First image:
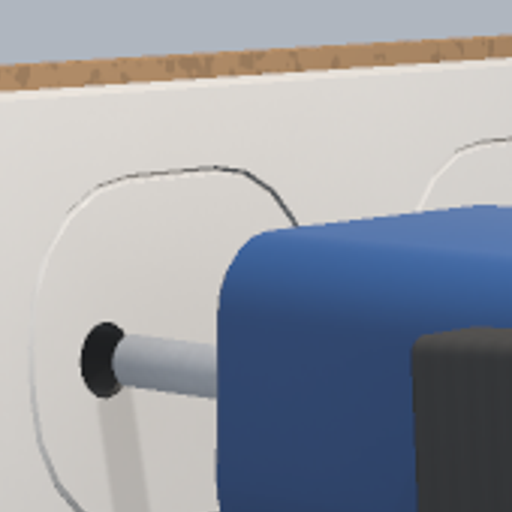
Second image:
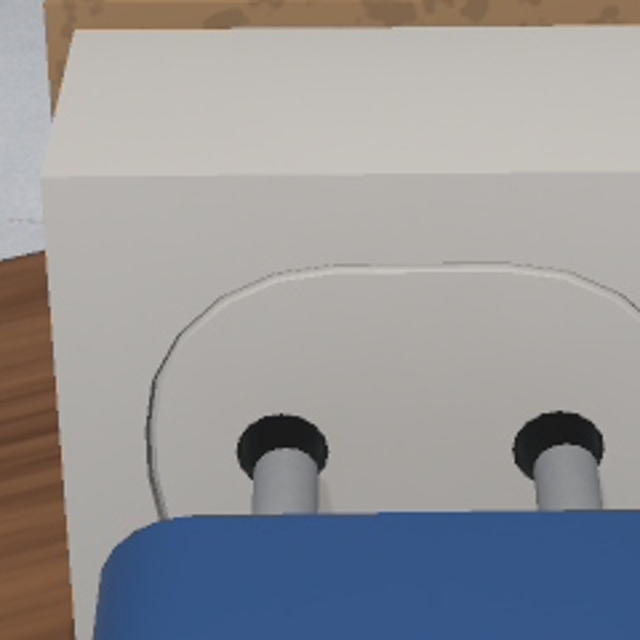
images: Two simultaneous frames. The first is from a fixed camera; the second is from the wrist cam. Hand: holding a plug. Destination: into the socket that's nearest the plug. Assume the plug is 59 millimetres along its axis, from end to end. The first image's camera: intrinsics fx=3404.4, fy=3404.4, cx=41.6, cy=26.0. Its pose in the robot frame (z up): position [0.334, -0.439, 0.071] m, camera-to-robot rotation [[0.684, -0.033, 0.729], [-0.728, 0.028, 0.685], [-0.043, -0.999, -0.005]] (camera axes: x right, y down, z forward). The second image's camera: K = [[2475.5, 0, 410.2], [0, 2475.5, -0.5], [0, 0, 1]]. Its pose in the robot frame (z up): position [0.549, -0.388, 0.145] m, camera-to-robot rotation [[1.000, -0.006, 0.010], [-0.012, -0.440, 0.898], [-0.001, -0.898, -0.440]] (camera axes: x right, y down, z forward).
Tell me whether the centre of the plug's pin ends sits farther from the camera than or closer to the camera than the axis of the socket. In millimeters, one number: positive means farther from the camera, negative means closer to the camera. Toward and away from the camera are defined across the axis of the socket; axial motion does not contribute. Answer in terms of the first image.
0.3
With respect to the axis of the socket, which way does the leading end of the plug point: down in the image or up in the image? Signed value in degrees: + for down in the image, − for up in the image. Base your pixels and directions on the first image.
-3.7
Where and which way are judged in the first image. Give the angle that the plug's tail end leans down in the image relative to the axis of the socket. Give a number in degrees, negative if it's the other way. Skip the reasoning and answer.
3.7
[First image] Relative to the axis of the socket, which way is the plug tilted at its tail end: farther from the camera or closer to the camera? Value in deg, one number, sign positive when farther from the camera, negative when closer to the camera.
0.8
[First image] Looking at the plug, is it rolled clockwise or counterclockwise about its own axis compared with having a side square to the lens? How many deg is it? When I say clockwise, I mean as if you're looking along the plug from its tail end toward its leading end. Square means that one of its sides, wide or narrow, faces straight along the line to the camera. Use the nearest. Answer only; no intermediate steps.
counterclockwise, 10.6°
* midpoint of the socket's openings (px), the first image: (180, 348)
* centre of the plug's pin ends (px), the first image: (200, 348)
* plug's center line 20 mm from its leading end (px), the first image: (391, 373)
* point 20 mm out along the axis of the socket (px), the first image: (368, 357)
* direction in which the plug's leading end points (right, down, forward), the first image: [-0.74, -0.04, 0.68]
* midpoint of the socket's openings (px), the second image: (420, 450)
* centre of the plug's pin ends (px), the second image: (425, 466)
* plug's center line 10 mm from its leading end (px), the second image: (430, 568)
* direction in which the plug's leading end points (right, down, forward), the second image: [-0.02, -0.50, 0.87]
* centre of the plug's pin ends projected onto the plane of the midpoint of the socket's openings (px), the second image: (425, 449)
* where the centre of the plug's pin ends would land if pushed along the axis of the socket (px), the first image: (183, 347)
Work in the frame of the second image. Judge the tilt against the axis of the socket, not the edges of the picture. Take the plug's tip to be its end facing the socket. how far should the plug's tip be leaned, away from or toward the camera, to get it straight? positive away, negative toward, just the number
+3.8°
